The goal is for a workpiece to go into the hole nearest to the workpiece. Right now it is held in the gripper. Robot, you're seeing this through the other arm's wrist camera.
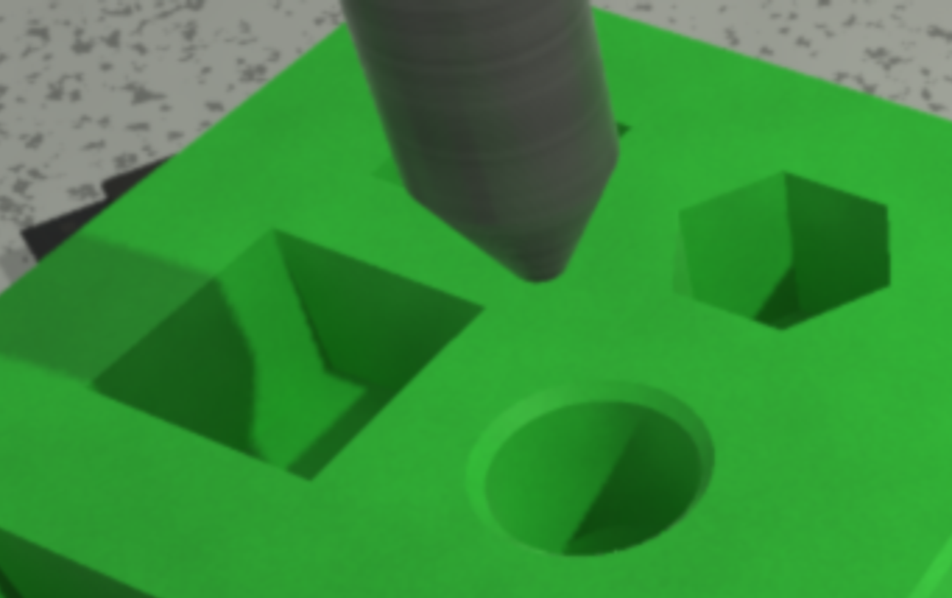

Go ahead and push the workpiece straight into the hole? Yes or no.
Yes. It's lined up and straight, so push it straight in.

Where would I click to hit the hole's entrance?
(590, 464)

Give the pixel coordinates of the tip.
(540, 264)

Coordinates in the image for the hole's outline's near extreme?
(612, 541)

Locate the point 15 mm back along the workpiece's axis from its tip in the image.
(495, 104)

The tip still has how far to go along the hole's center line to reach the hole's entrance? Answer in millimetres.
23.7 mm

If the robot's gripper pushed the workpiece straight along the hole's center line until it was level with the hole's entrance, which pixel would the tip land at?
(595, 465)

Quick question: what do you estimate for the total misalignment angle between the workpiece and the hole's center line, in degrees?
0
